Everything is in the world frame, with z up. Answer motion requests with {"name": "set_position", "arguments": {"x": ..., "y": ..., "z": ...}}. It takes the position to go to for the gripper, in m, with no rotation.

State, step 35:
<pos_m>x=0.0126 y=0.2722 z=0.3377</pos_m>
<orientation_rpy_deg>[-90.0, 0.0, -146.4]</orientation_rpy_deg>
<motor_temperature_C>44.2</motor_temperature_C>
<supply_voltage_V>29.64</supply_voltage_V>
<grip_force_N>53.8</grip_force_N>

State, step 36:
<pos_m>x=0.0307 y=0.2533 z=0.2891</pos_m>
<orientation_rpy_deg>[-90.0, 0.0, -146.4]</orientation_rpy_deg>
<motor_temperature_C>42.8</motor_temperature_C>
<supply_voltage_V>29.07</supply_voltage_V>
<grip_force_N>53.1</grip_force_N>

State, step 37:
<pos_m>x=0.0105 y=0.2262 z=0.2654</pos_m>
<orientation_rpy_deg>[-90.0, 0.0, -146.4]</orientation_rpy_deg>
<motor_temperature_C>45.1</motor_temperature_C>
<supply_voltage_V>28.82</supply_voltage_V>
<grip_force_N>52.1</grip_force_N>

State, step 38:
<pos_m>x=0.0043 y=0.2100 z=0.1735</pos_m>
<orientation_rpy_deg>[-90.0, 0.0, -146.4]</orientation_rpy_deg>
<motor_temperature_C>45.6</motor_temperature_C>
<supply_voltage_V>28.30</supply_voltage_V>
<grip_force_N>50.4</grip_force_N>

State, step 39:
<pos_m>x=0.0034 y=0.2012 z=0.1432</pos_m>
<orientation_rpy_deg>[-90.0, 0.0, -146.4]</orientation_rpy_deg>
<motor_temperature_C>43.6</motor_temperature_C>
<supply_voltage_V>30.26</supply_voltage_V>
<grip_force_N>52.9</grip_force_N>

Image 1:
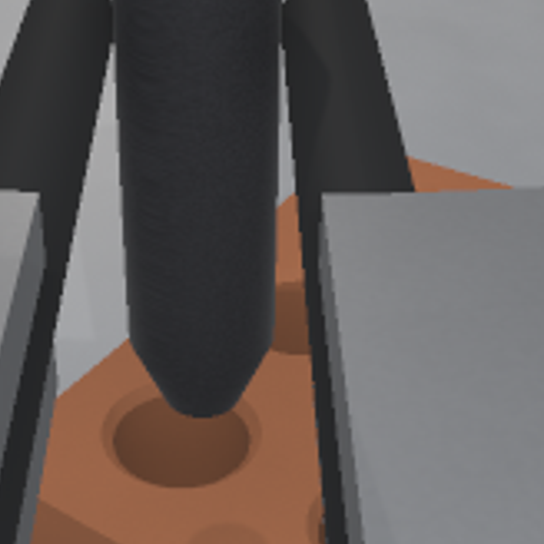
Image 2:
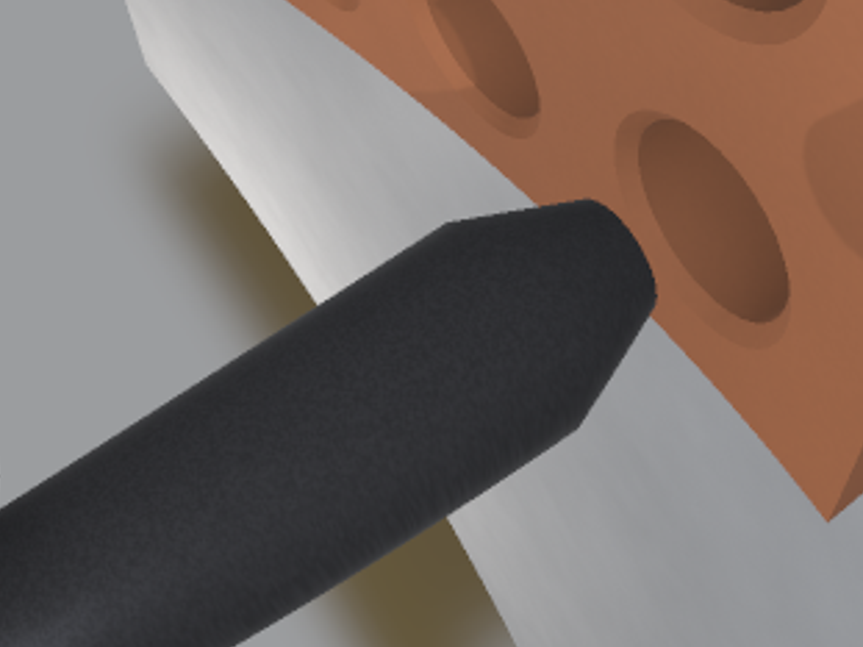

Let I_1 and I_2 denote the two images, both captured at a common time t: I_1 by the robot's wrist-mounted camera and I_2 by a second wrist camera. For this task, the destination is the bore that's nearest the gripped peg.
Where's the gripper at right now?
x=0.0034 y=0.2012 z=0.1432
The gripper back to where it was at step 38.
{"name": "set_position", "arguments": {"x": 0.0043, "y": 0.2100, "z": 0.1735}}
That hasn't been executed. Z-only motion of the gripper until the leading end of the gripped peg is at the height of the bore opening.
{"name": "set_position", "arguments": {"x": 0.0034, "y": 0.2012, "z": 0.1326}}
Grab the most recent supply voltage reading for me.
30.26 V
